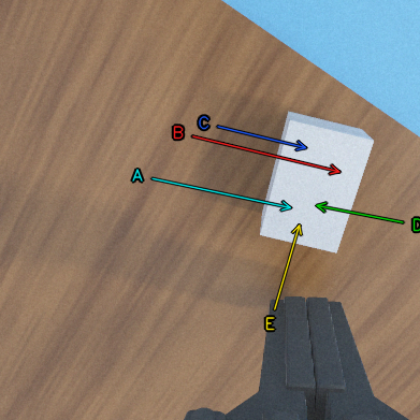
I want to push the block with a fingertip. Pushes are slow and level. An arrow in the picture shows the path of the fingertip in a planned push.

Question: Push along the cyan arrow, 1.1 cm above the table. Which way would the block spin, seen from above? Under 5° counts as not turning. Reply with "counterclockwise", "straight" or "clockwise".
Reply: counterclockwise
